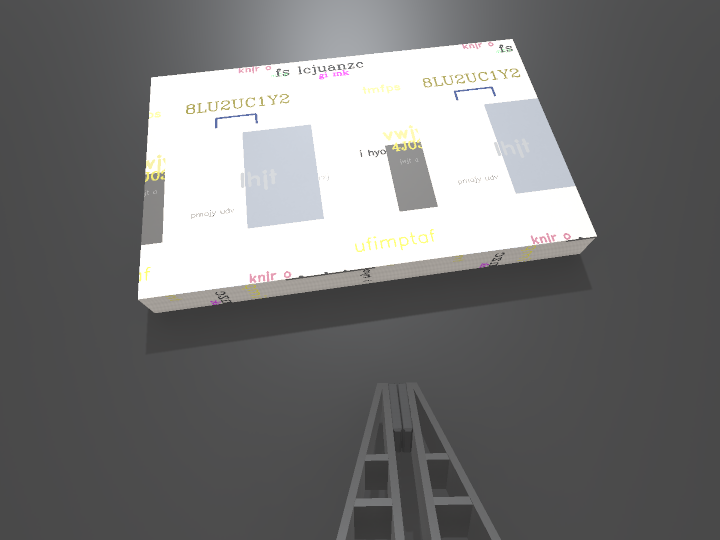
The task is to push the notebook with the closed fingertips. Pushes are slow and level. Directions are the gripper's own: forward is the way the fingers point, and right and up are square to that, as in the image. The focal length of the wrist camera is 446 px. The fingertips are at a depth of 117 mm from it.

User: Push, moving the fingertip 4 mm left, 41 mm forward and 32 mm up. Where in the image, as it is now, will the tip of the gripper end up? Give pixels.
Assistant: (373, 222)

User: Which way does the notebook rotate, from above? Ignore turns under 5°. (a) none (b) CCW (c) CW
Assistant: a

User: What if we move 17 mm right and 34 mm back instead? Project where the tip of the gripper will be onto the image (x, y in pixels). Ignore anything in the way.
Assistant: (499, 514)

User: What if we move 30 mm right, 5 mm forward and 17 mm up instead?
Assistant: (514, 328)

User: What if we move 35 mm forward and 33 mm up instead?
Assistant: (389, 227)

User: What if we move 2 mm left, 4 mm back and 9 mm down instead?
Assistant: (387, 429)
